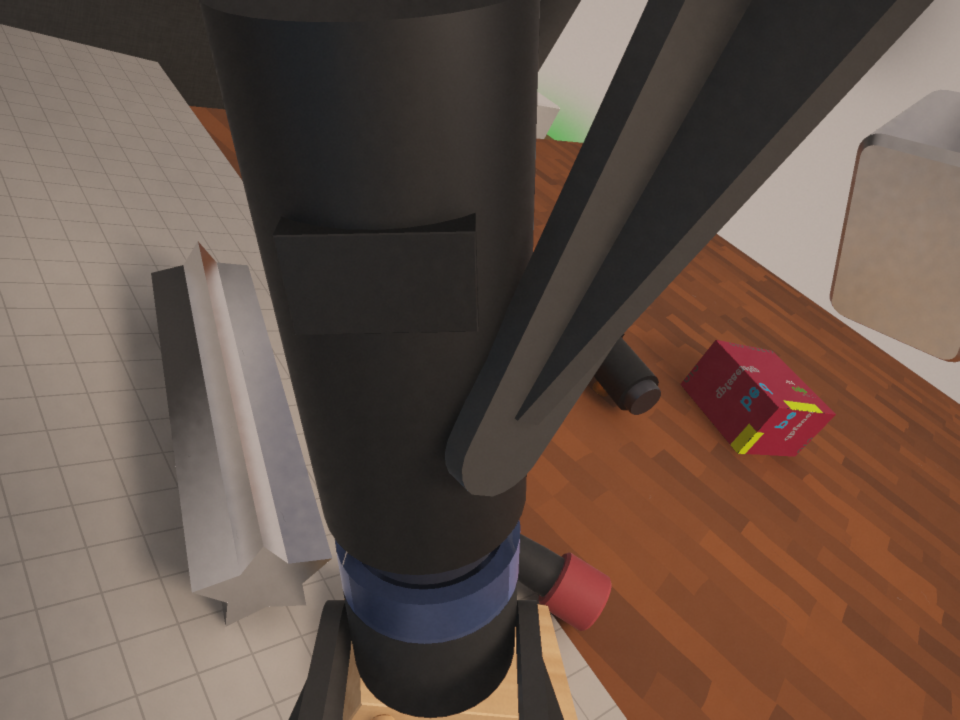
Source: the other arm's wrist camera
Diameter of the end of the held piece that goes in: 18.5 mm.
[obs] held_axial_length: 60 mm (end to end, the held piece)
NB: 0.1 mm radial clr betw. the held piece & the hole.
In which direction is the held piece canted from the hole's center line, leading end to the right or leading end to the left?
Right
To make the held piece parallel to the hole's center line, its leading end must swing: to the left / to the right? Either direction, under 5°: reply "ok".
ok
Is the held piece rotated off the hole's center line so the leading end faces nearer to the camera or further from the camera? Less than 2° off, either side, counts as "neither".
Further
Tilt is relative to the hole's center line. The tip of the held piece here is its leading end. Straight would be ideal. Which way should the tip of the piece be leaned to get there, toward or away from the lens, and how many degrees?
Toward the lens, 3.2°
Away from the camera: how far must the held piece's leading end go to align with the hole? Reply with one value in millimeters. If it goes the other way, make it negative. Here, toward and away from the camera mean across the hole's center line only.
0.1
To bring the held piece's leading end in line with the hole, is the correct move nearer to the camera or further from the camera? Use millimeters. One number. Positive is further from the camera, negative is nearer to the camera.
0.1
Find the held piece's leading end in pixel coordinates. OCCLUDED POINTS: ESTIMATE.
x=428, y=522
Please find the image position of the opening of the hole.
x=428, y=526
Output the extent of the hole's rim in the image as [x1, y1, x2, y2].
[351, 473, 503, 588]
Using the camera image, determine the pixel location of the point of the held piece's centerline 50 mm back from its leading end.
x=386, y=116
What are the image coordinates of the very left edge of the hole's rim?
x=351, y=532
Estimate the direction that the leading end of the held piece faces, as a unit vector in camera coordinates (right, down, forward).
[0.02, 0.78, 0.62]
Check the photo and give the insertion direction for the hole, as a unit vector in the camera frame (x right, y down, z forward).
[0.00, 0.82, 0.57]
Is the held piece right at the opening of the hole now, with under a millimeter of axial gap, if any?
Yes
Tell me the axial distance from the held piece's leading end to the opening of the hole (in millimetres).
0.7 mm
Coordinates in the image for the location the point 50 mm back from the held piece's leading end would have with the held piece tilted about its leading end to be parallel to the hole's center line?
x=403, y=104
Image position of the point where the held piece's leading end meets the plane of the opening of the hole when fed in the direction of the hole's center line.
x=428, y=526
